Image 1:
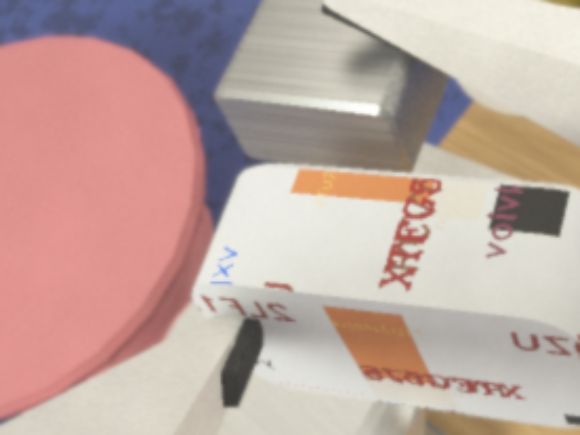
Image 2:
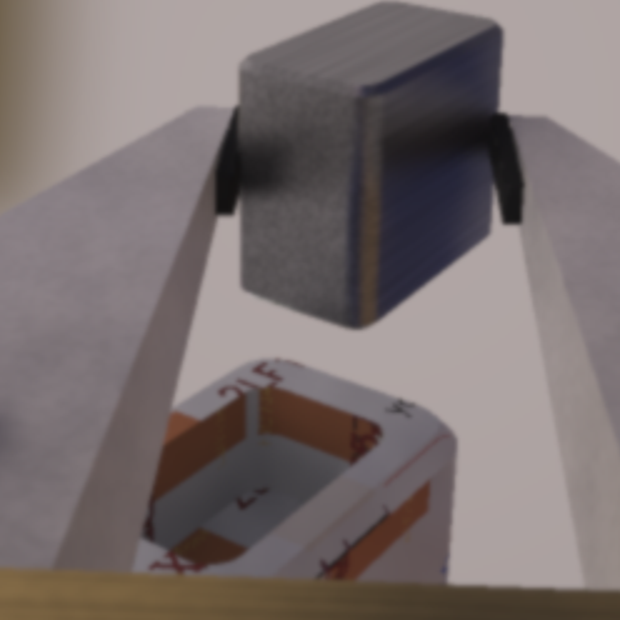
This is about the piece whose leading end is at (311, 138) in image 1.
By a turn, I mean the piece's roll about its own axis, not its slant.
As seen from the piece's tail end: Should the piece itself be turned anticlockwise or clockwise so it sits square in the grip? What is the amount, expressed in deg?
anticlockwise, 31°
